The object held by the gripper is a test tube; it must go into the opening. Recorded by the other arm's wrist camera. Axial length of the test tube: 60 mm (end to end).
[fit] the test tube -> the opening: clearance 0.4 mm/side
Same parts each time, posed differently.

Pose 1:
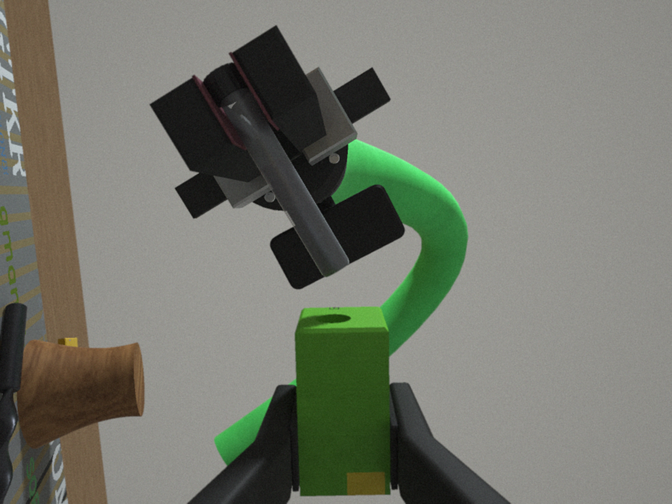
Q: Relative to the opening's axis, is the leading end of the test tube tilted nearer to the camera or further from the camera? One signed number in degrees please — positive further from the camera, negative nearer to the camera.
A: -2
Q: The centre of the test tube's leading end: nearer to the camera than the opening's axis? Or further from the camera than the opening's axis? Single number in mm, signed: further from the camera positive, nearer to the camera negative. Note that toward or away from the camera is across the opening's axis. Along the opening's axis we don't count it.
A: 8.2
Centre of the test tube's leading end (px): (337, 270)
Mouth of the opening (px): (333, 318)
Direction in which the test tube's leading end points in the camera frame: [0.51, 0.86, 0.08]

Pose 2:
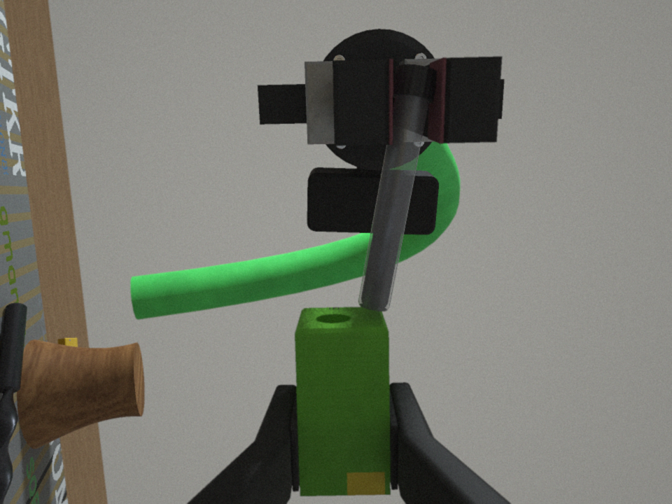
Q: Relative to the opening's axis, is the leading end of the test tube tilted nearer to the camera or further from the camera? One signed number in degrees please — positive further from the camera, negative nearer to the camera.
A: 0
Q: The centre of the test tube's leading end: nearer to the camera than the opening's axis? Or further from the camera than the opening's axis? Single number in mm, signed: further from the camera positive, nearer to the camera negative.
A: 1.4
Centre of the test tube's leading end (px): (373, 307)
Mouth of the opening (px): (333, 318)
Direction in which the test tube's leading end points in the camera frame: [-0.17, 0.98, 0.12]

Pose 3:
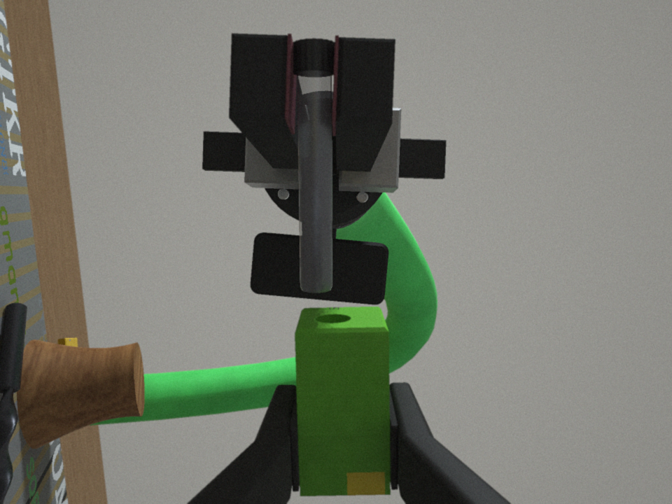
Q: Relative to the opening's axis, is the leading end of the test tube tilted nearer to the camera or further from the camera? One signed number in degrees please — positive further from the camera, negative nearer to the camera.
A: 2
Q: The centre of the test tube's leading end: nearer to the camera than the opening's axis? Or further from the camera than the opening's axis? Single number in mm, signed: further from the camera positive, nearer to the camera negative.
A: 0.8
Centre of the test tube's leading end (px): (316, 289)
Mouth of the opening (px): (333, 318)
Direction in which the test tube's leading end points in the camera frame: [0.00, 0.99, 0.16]

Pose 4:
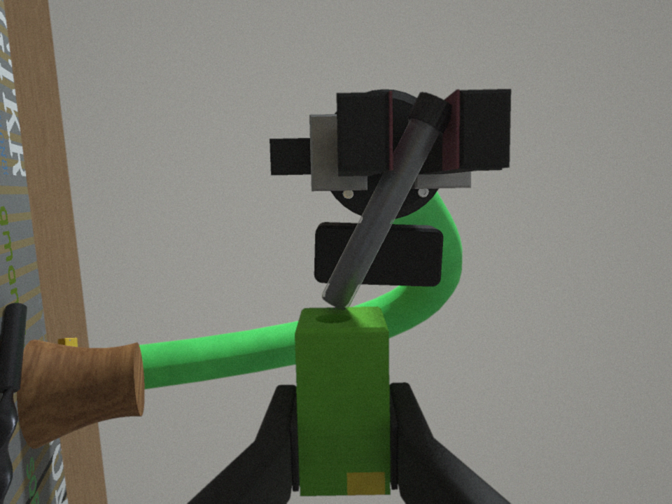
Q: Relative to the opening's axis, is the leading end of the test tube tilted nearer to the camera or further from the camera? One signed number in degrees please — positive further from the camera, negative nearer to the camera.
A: 1
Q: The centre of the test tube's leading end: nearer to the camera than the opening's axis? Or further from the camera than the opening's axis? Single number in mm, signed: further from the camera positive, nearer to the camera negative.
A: 8.9
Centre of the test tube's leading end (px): (334, 303)
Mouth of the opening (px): (333, 318)
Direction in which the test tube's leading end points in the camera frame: [-0.45, 0.89, 0.12]

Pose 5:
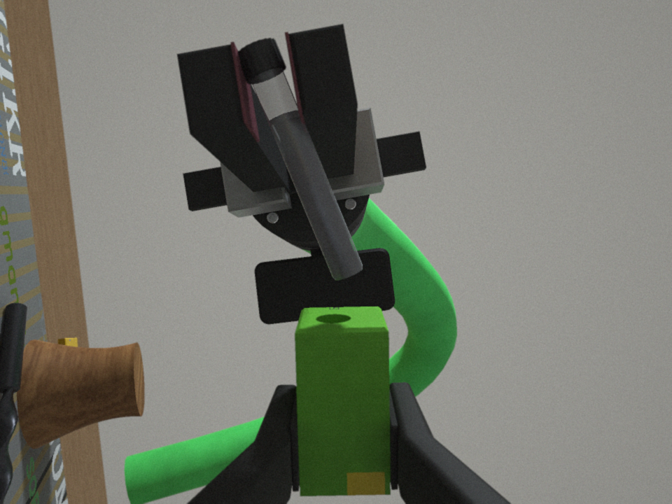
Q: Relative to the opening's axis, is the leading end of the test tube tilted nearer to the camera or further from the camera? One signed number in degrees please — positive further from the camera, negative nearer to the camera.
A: 0
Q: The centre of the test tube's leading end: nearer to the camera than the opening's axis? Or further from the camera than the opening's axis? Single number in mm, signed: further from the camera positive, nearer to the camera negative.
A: 1.0
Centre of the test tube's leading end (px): (348, 274)
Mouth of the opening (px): (333, 318)
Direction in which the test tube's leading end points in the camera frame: [0.38, 0.92, 0.12]

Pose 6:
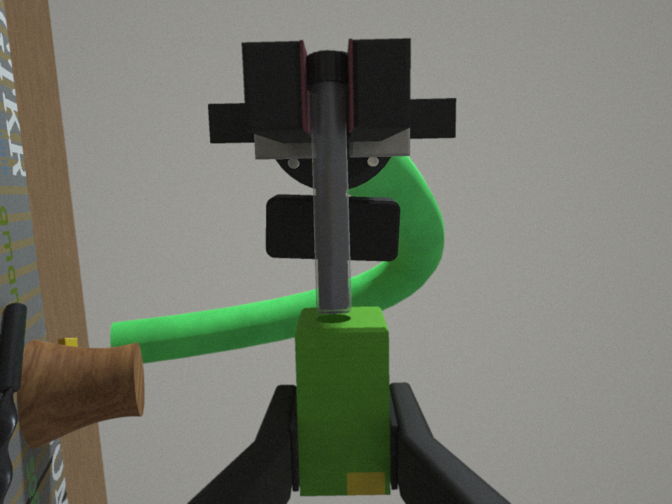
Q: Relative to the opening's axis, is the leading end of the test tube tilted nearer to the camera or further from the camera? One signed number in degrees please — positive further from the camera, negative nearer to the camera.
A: -9
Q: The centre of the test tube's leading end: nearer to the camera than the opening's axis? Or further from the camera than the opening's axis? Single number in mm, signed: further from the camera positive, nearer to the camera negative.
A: -11.1
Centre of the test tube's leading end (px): (334, 312)
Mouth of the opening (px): (333, 318)
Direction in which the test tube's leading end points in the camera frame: [0.03, 1.00, -0.02]

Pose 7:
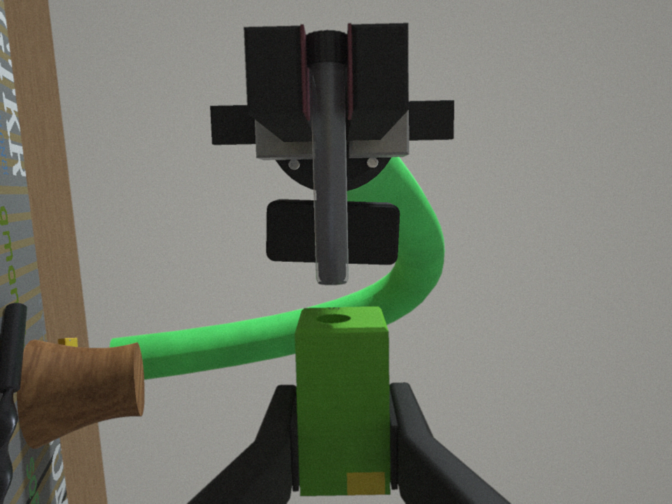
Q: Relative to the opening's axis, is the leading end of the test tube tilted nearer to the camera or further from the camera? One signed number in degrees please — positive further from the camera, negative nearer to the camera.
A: 0
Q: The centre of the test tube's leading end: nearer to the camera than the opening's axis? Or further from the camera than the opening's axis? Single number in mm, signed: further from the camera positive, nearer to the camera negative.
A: 0.0
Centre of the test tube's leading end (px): (332, 282)
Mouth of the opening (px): (333, 318)
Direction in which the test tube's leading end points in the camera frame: [0.02, 0.99, 0.13]

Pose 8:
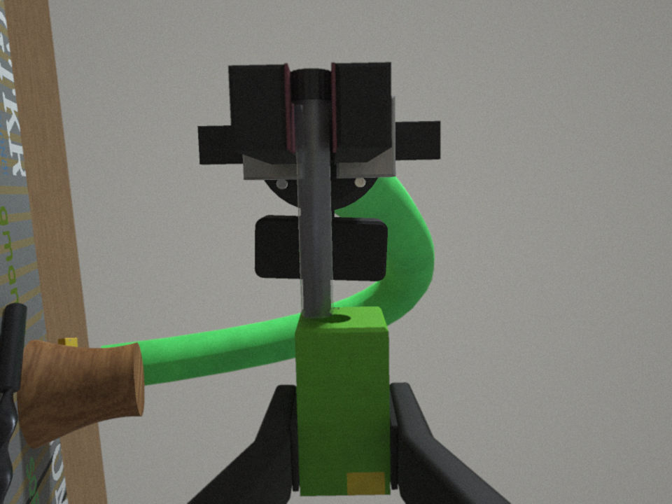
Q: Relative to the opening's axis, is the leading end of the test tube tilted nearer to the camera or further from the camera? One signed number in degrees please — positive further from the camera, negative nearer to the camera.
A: 0
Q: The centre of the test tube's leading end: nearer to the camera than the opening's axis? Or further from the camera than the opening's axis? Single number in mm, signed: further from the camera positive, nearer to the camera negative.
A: 0.1
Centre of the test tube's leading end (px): (317, 314)
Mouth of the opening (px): (333, 318)
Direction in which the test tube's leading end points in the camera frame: [0.02, 0.99, 0.13]
